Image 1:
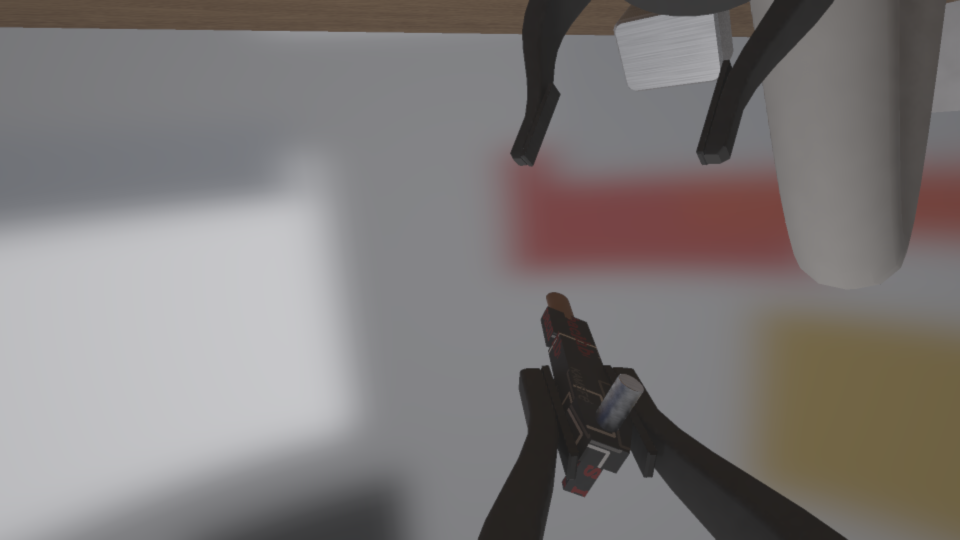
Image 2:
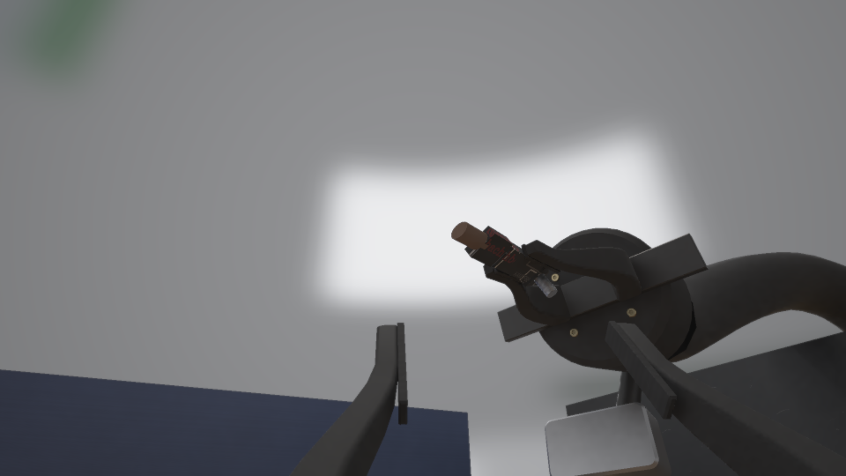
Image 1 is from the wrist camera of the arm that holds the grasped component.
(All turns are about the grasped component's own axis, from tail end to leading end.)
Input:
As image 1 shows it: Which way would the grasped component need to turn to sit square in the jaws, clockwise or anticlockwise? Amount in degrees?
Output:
21° anticlockwise

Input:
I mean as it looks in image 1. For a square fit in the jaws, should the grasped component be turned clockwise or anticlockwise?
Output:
anticlockwise
